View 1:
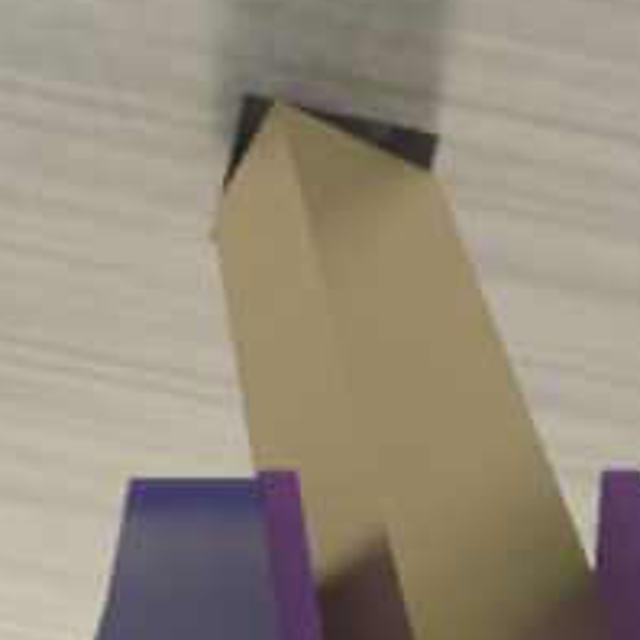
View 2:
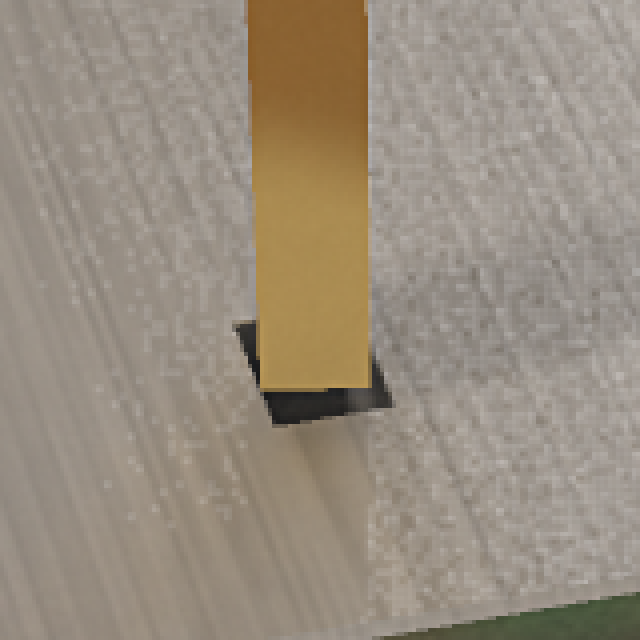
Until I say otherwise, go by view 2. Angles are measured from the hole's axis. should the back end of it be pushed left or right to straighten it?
right
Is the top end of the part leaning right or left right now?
Left
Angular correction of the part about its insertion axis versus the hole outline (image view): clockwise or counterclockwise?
counterclockwise
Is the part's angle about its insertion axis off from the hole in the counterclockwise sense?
No.
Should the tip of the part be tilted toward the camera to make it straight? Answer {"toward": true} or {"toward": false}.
{"toward": true}
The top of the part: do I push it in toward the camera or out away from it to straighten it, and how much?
Out away from the camera, 6 degrees
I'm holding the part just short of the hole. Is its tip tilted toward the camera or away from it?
Away from the camera.
